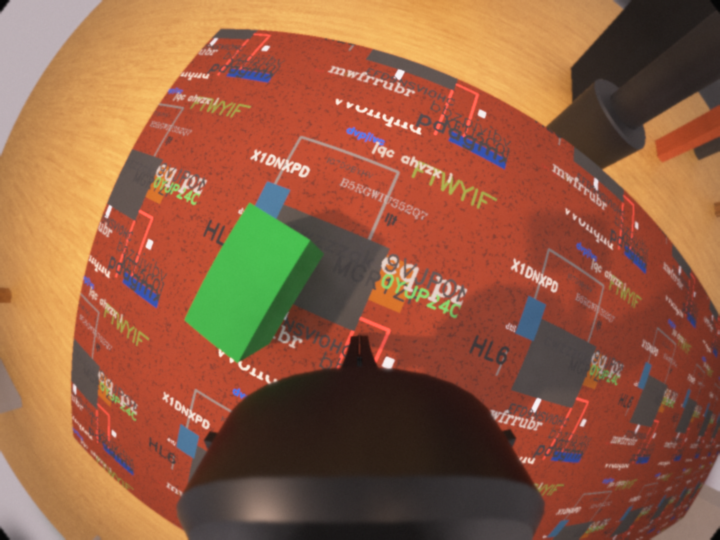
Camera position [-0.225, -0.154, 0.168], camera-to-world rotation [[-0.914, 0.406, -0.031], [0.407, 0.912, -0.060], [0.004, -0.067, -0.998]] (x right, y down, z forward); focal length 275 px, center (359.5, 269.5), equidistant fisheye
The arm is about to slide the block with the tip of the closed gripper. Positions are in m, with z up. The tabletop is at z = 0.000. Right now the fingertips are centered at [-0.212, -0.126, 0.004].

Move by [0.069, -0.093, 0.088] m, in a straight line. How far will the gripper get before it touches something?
About 0.050 m

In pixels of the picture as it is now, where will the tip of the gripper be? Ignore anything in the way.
[109, 218]

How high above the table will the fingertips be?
0.092 m

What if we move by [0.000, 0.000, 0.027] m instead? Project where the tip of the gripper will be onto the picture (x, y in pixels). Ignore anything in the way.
[359, 349]
